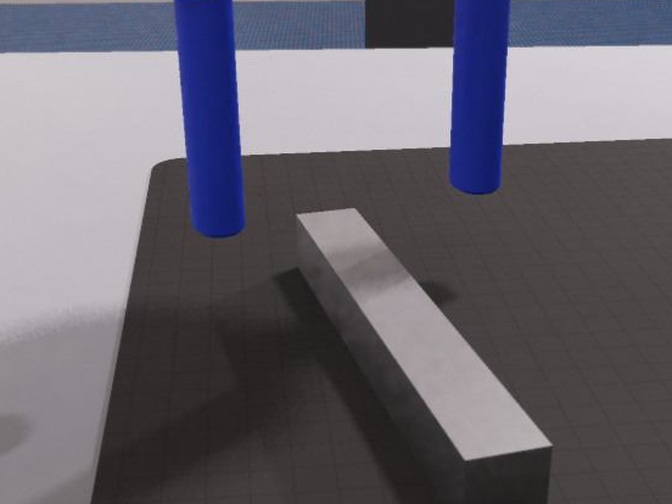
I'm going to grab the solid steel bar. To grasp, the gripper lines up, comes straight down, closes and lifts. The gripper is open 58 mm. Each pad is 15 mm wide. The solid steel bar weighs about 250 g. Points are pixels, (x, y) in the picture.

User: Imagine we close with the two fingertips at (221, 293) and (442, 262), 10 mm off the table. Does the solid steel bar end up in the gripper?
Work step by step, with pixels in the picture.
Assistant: Way in: clear.
The fingers overlap it by 6 mm from their tips.
Width at the pads: 16 mm
Once gripped, the pads press on it head-on.
Weight: about 250 g
Center of mass: (397, 336), 32 mm horizontally from the middle of where it's gripped
The pads can hold that.
Answer: Yes.
